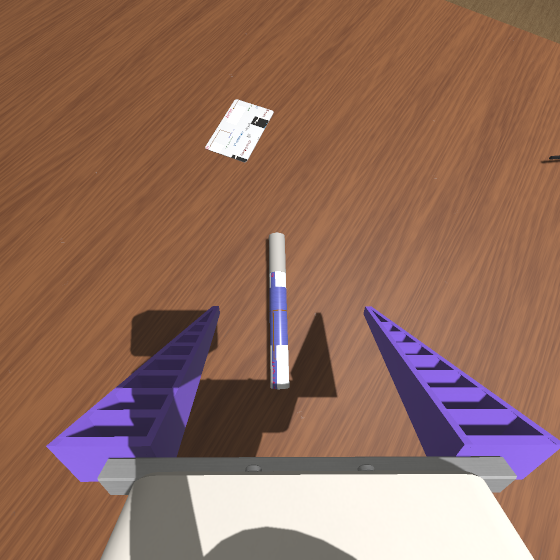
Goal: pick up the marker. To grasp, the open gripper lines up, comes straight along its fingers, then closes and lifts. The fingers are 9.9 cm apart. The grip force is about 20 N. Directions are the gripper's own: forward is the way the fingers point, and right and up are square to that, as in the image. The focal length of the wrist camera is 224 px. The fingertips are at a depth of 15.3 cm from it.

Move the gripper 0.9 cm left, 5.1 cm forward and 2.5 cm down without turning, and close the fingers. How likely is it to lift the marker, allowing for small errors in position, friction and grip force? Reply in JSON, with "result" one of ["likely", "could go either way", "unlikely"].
{"result": "likely"}

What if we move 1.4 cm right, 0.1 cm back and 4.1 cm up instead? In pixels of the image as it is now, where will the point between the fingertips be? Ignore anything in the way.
(318, 254)

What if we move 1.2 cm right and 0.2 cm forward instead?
(309, 308)

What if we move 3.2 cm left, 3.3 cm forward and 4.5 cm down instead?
(252, 327)

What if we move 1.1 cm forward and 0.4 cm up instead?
(291, 296)

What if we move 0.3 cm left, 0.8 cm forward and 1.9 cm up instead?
(288, 279)

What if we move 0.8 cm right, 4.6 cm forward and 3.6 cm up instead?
(300, 237)

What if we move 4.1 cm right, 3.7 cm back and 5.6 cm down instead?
(354, 411)

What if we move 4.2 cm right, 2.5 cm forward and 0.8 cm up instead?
(345, 281)
